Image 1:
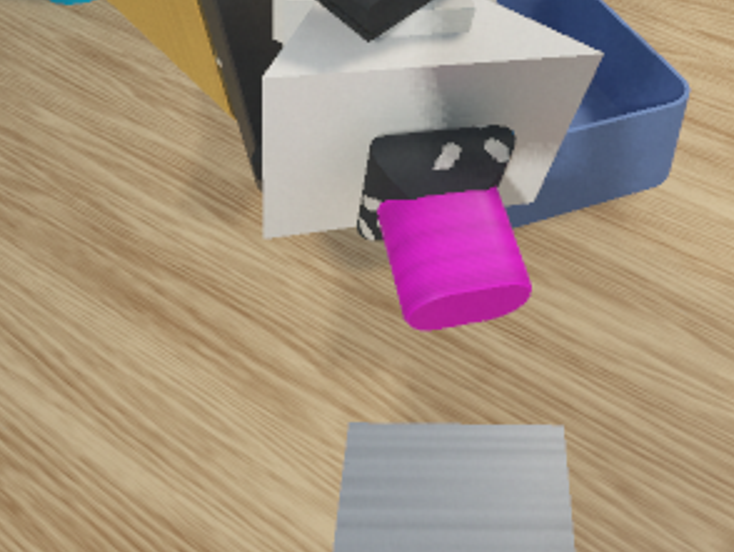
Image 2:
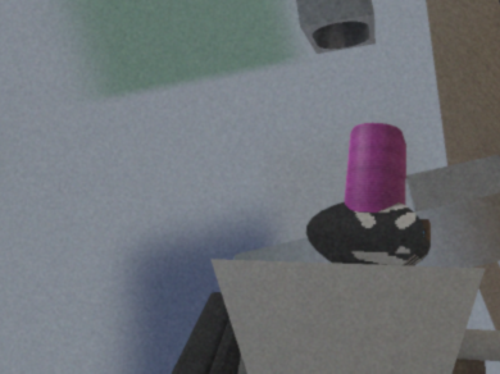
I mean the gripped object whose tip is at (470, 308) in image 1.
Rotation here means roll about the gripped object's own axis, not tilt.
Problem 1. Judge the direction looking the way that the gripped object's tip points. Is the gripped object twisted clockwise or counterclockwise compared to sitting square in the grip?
counterclockwise
